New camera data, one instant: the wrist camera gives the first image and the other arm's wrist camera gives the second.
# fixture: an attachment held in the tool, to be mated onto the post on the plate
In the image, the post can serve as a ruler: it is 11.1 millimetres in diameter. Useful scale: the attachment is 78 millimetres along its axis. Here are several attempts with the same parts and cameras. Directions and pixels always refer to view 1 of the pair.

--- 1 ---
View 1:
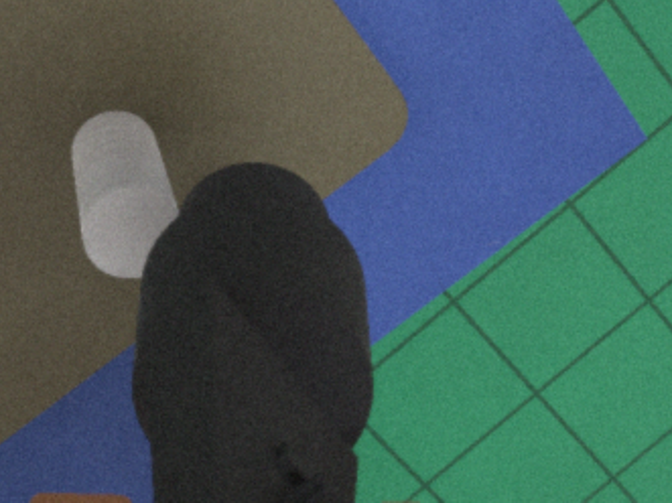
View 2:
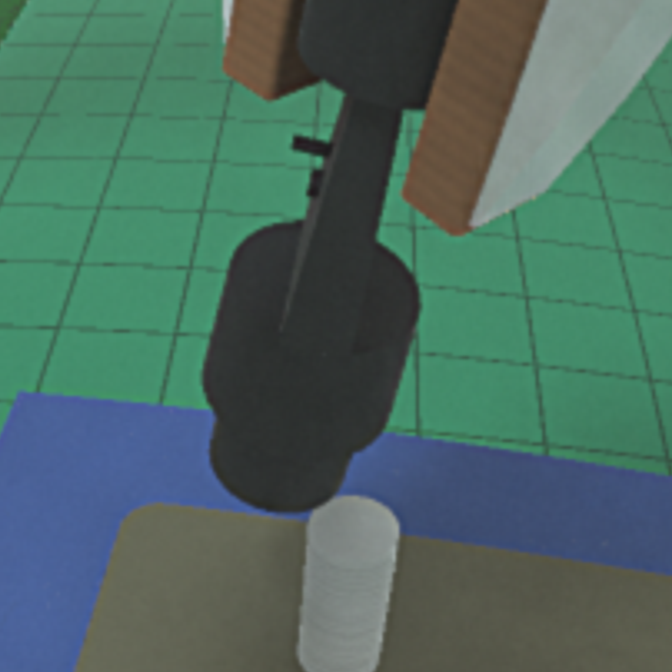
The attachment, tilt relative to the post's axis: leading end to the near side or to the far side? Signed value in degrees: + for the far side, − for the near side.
3

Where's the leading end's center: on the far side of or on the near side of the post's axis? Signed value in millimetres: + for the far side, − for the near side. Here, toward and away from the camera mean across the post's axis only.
3.8

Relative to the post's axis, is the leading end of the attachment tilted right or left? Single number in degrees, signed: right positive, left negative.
11

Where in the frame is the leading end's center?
(253, 233)

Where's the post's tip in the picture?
(132, 233)

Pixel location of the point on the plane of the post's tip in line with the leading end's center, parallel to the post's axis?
(249, 224)

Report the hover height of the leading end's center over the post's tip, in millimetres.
2.2

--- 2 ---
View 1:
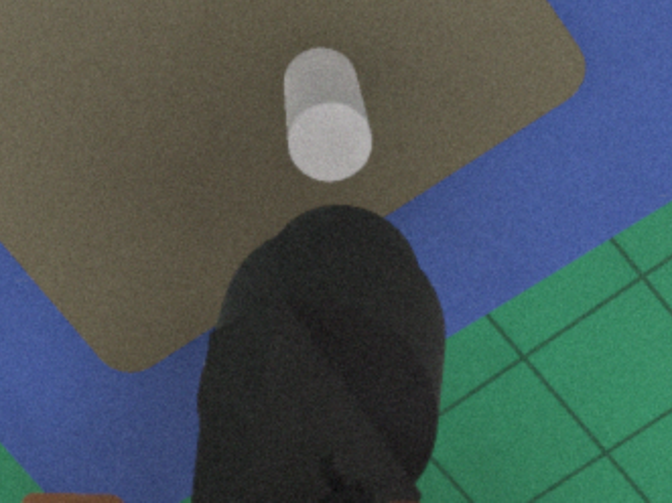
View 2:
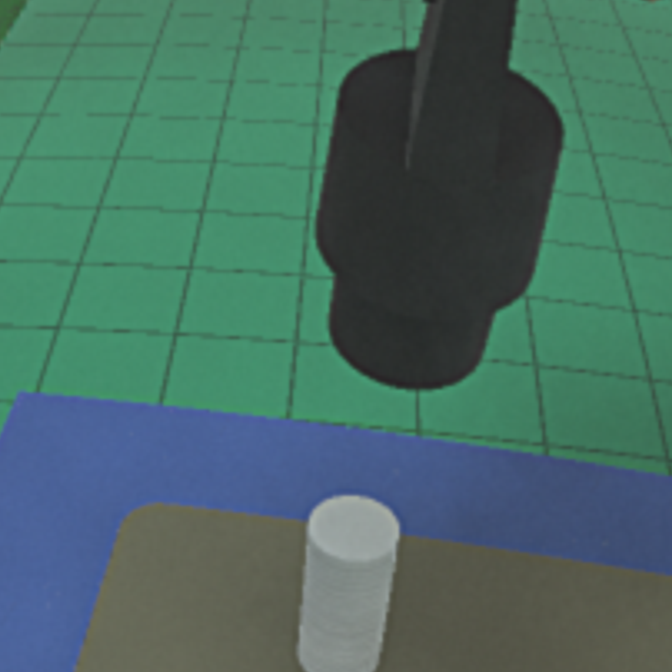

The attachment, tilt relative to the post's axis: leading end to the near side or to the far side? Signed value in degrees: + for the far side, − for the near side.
7

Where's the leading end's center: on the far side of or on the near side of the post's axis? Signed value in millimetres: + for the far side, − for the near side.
5.4

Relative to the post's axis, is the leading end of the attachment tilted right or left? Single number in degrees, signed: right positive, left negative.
7

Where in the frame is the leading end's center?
(342, 278)

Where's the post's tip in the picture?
(330, 142)

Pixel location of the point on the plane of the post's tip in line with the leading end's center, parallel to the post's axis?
(328, 180)

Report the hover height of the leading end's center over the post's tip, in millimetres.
26.8

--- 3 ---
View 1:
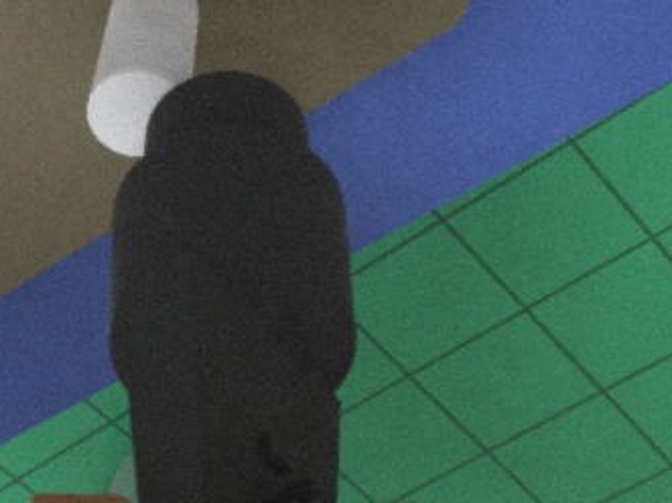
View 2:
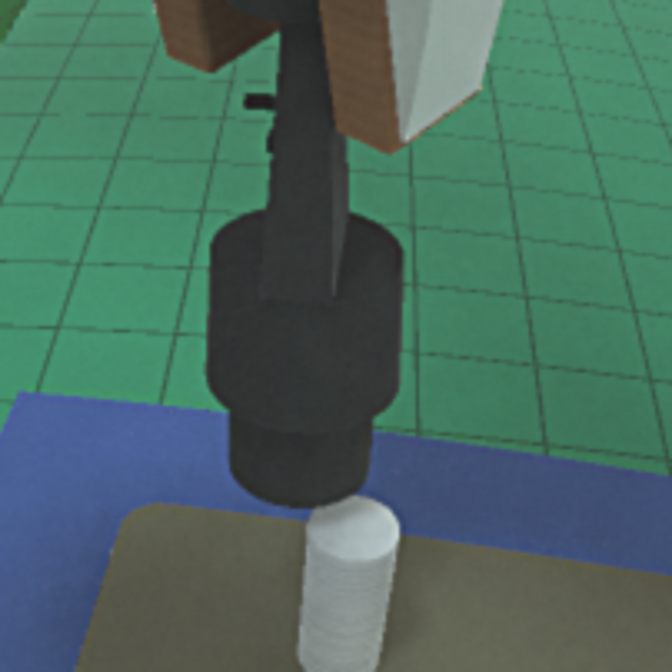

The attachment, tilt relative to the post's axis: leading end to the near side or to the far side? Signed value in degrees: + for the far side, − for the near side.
-1

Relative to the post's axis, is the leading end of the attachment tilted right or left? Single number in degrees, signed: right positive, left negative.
-3

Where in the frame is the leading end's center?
(226, 137)

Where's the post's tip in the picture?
(137, 115)

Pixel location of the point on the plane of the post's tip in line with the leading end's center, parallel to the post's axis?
(227, 119)

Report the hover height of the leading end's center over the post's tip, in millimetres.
3.6

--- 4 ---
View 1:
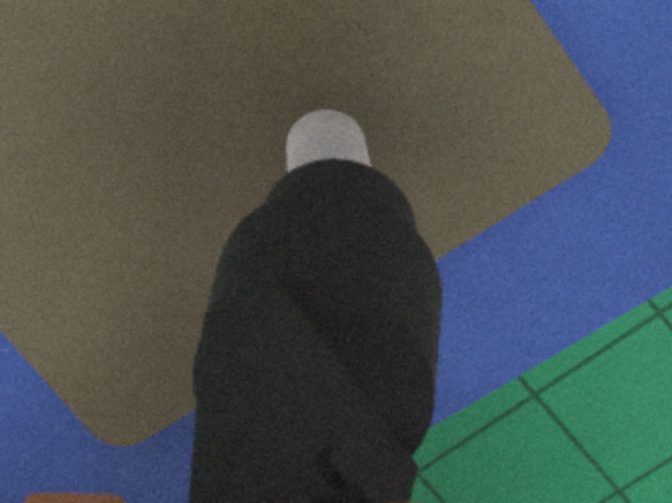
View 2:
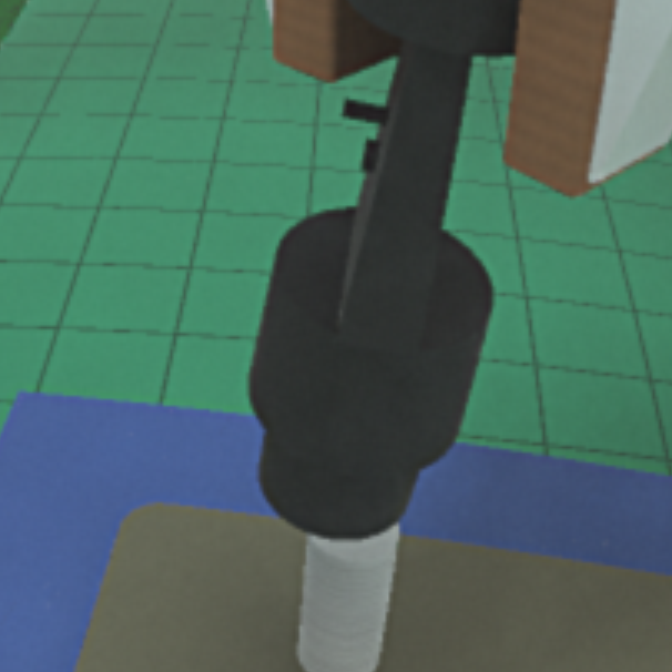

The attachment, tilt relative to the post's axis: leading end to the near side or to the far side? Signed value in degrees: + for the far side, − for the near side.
2

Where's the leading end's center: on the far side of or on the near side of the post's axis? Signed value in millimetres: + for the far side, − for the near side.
-5.7

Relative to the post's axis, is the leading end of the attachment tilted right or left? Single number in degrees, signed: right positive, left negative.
8

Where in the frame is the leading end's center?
(337, 229)

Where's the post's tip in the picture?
(336, 225)

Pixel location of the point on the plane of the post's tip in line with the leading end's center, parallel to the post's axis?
(331, 183)

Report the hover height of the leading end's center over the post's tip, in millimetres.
12.0
